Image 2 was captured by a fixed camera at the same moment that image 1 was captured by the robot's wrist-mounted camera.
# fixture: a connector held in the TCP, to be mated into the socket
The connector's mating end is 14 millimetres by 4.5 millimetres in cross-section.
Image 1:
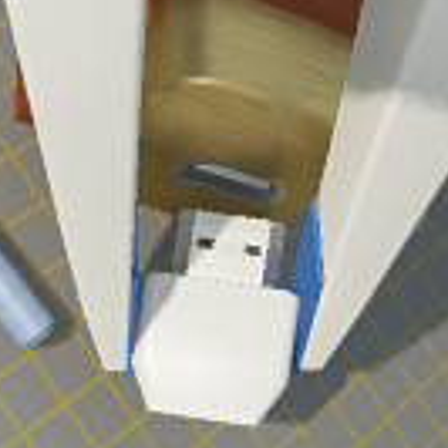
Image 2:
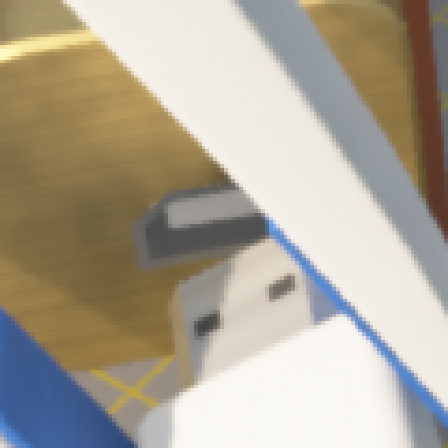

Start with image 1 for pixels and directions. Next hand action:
Swing the connector's rear end 8° right and 16° towards the camera, pivoting on its tip. Twist it 29° clockwise, as seen from its rear end. Then guide it straight in.
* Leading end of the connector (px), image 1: (233, 217)
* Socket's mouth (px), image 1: (232, 182)
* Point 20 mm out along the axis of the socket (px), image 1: (231, 321)
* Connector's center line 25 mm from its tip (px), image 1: (204, 404)
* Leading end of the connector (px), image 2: (252, 263)
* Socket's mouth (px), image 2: (245, 215)
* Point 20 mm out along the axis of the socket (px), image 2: (275, 415)
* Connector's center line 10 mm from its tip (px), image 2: (275, 388)
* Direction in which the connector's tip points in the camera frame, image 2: [-0.24, -0.73, 0.64]
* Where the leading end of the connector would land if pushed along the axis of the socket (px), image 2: (244, 213)
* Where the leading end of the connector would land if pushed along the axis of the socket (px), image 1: (233, 181)
